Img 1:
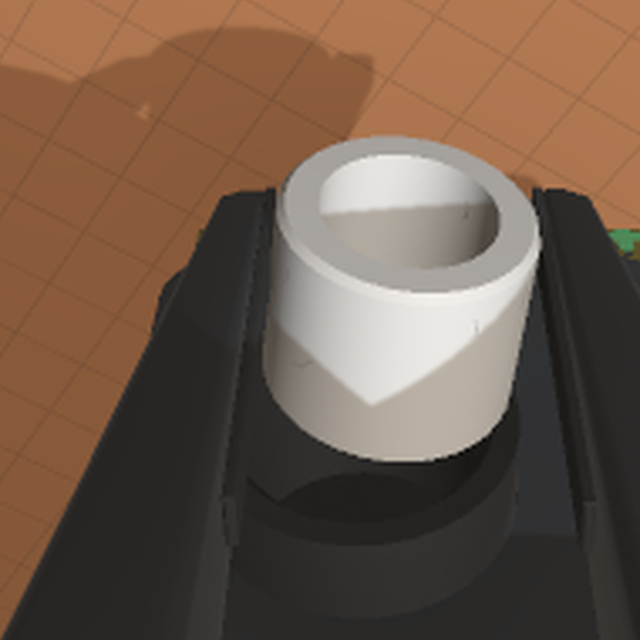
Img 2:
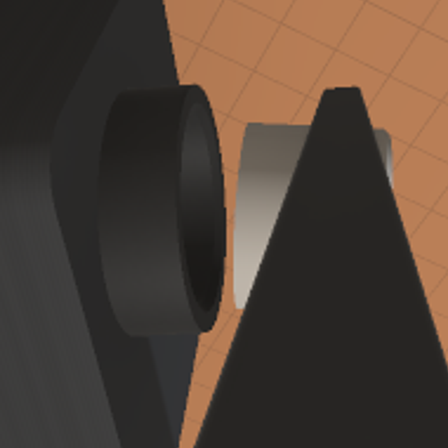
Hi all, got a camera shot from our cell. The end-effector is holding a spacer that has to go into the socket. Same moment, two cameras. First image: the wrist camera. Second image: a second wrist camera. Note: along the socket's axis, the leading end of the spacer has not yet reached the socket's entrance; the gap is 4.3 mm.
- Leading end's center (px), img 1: (386, 363)
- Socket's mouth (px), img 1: (356, 412)
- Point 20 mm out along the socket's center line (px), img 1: (350, 231)
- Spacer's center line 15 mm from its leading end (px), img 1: (406, 229)
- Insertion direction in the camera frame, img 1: [0.04, 0.90, 0.44]
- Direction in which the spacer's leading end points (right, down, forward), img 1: [-0.08, 0.88, 0.46]
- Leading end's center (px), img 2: (244, 214)
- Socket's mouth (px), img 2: (204, 205)
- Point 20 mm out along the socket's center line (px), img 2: (371, 195)
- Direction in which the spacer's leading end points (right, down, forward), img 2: [-1.00, -0.04, 0.06]
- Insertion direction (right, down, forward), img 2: [-0.99, 0.08, 0.11]
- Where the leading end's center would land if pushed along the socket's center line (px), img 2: (209, 216)
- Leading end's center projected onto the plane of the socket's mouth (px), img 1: (387, 400)
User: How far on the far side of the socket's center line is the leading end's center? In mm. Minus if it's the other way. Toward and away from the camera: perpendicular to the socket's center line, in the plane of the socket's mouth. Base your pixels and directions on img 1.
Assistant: 1.4
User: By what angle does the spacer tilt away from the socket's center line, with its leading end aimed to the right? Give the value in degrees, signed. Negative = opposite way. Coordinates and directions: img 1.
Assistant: -7
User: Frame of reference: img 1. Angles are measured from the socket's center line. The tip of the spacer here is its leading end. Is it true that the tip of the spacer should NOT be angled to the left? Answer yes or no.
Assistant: yes
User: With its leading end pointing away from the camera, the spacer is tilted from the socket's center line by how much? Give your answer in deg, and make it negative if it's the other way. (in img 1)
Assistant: 1
